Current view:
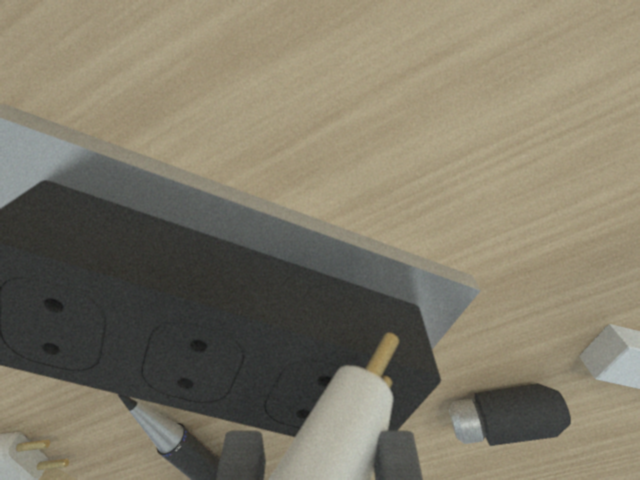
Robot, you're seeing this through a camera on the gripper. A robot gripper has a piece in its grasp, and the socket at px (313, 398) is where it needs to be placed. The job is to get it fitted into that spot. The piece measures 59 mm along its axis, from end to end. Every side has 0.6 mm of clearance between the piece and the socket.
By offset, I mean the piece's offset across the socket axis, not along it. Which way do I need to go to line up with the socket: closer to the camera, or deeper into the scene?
Deeper into the scene.

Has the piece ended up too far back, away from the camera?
No

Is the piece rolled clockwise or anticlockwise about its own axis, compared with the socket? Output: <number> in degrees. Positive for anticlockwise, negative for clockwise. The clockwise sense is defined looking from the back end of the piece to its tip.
22

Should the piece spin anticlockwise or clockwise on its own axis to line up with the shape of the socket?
clockwise

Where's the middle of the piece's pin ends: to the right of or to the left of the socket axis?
right

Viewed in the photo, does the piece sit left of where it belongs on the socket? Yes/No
No

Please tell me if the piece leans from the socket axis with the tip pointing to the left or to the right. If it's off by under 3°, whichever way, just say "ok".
right
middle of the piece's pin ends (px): [388, 359]
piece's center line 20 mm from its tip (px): [360, 413]
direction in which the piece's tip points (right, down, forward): [0.50, -0.49, 0.71]
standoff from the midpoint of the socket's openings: 2.2 mm
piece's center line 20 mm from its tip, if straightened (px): [399, 421]
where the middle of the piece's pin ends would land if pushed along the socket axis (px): [387, 353]
